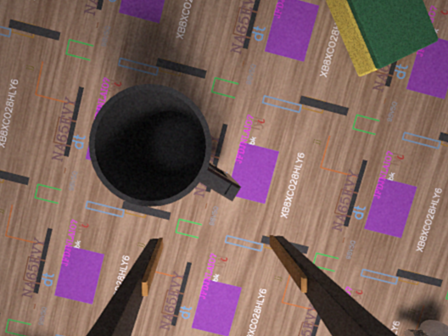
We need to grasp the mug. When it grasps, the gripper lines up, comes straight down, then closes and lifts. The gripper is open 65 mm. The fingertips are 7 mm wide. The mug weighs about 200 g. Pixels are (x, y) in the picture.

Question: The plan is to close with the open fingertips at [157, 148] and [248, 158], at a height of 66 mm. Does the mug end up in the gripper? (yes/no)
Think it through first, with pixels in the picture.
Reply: Way in: clear.
The fingers overlap it by 21 mm from their tips.
Width at the pads: 3 mm
Once gripped, the pads press on it head-on.
Weight: about 200 g
Center of mass: [170, 148], 30 mm horizontally from the middle of where it's gripped
The pads can hold that.
Answer: yes
